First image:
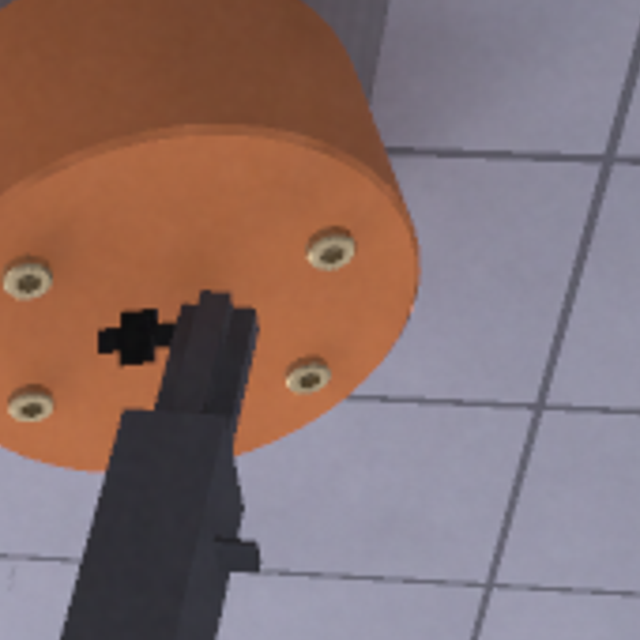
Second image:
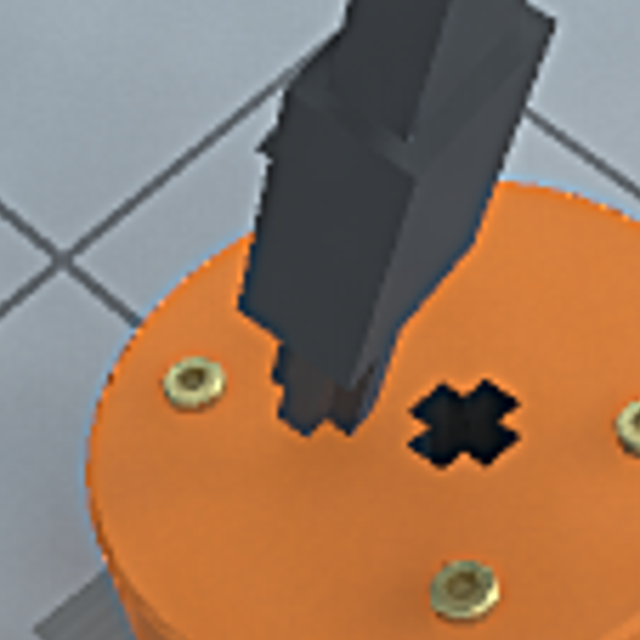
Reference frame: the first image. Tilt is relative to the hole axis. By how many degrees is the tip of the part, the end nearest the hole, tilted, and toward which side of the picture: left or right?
22° to the right
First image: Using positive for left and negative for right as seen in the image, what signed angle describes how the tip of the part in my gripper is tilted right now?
-22°
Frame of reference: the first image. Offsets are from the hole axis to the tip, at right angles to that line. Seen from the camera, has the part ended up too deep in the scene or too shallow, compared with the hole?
Too shallow
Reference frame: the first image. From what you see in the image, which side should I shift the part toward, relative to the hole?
The left
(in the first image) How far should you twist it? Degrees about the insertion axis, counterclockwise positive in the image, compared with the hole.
-11
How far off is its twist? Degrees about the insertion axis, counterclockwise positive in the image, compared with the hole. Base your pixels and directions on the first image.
+11
